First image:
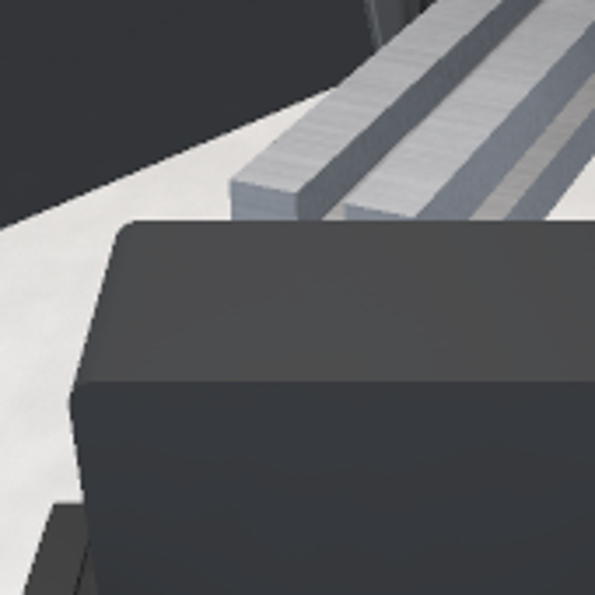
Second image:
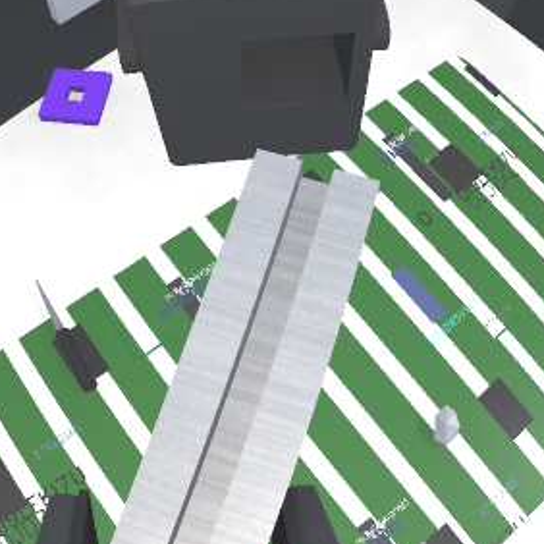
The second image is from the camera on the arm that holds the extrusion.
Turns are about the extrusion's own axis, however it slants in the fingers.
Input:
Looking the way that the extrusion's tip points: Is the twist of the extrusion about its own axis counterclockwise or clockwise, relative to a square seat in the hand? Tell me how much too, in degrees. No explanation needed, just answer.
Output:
Counterclockwise, 10 degrees
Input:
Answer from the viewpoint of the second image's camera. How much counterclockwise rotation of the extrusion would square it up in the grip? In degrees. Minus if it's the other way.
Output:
-10
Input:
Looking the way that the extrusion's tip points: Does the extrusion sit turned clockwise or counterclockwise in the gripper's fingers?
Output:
Counterclockwise
